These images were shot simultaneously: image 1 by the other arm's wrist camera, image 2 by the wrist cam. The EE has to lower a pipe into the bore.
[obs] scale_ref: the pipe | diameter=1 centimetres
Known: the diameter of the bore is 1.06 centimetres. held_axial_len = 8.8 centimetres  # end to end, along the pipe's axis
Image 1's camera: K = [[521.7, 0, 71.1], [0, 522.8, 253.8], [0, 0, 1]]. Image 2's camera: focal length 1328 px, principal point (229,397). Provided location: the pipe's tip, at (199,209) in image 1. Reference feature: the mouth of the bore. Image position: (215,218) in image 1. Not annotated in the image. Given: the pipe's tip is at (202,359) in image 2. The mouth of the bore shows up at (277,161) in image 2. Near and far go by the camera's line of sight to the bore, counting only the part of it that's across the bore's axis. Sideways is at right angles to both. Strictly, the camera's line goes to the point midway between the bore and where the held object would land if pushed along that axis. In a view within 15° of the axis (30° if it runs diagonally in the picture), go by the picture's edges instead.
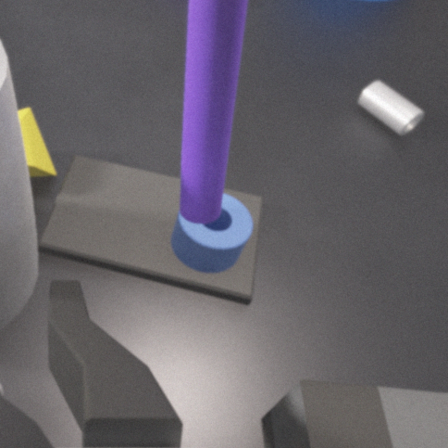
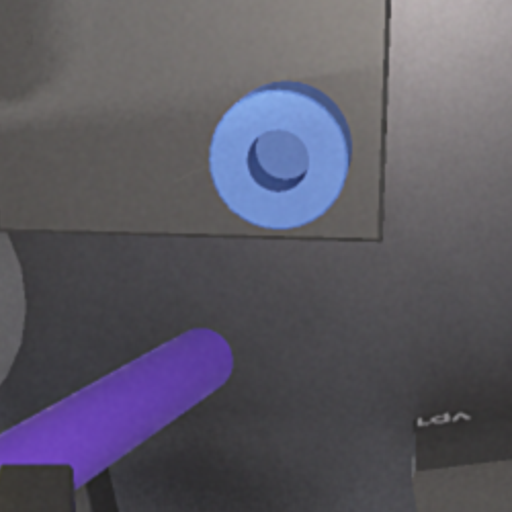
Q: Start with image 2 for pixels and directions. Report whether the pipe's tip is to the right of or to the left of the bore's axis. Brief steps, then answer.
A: Tip at (202,359), bore at (277,161)
Gap along the axis ≈ 30.9 mm
Pushed straight in, it lands at (229,307)
Its miss has a component of 47.6 px left
Scale that way ≈ 5.74 px/mm
Offset = 47.6 / 5.74 = 8.3 mm
So: Left

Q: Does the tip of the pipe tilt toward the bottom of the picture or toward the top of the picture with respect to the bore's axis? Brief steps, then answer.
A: Tip at (202,359)
50 mm back along its center line: (67,445)
If it were straight, that would be at (136,485)
The difference has a component of 33.9 px toward the top of the picture
At about 7.73 px/mm, that's 33.9 / 7.73 = 4.4 mm
Its tail end leans asin(4.4 / 50) = 5° that way, so its tip points toward the bottom of the picture
So: Down

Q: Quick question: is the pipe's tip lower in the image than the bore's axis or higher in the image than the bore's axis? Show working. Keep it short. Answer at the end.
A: Tip at (202,359), bore at (277,161)
Gap along the axis ≈ 30.9 mm
Pushed straight in, it lands at (229,307)
Its miss has a component of 147.5 px toward the bottom of the picture
Scale that way ≈ 5.68 px/mm
Offset = 147.5 / 5.68 = 26.0 mm
So: Lower
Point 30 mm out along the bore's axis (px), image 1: (243,149)
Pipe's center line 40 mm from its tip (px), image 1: (213,55)
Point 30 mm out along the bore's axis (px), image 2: (257,193)
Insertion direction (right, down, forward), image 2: [0.14, -0.33, 0.93]
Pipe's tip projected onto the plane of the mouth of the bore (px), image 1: (176,277)
